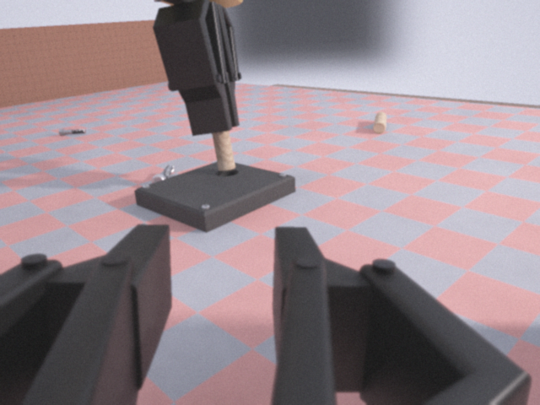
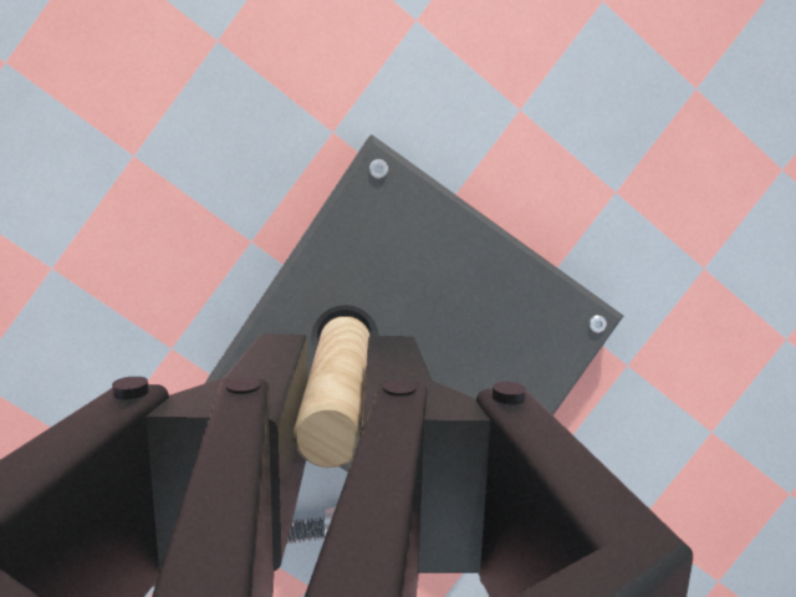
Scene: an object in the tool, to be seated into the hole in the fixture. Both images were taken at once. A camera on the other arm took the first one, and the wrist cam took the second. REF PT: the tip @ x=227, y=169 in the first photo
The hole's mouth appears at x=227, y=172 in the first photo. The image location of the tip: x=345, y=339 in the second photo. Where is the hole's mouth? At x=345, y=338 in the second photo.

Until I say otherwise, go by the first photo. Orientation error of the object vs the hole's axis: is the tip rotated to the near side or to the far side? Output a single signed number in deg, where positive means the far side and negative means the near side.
-7

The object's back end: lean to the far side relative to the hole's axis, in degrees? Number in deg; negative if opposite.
+7

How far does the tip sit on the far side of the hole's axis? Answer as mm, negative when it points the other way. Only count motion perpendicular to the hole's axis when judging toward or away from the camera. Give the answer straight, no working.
-0.1

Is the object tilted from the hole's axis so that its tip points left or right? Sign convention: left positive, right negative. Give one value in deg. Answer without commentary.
-5

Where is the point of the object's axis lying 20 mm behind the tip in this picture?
x=221, y=139

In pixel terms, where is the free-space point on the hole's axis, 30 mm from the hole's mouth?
x=222, y=127

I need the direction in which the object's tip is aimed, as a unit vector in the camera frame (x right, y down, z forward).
[0.15, 0.95, 0.26]

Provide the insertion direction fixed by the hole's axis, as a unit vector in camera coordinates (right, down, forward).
[0.06, 0.93, 0.37]

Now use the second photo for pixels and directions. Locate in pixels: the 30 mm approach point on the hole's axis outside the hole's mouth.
x=351, y=373

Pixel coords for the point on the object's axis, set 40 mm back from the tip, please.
x=331, y=419

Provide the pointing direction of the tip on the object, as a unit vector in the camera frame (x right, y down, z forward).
[-0.03, -0.28, 0.96]

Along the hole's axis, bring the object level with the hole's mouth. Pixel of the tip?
x=345, y=337

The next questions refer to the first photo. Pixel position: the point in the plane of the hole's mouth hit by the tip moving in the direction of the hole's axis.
x=227, y=172

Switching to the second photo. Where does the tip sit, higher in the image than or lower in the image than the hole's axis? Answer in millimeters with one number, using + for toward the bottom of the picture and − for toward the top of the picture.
-0.2
